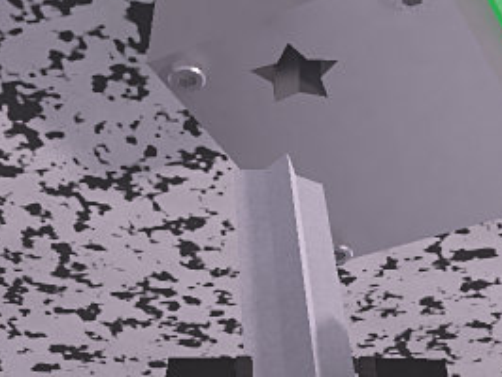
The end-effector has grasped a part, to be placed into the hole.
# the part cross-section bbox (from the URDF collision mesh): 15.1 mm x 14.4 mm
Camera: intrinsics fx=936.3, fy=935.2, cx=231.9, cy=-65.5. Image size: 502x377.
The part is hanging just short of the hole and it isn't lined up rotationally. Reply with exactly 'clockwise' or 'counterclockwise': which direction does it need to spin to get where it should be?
counterclockwise
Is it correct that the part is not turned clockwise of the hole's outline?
No
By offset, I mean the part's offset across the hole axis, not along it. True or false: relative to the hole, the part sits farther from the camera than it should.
True
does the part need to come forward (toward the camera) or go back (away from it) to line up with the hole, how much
forward, 1.8 mm
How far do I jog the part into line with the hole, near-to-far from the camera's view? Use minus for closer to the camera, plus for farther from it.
-1.8 mm
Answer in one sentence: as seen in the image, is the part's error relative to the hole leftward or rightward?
Its error is leftward.
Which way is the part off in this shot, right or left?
It's off to the left.
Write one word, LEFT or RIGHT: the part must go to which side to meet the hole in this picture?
RIGHT
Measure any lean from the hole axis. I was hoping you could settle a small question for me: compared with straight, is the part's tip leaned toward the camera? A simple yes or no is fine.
No
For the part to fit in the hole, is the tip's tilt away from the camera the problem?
Yes
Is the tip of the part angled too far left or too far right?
Too far left
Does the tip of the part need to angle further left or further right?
Further right
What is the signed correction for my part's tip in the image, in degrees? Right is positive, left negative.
4°
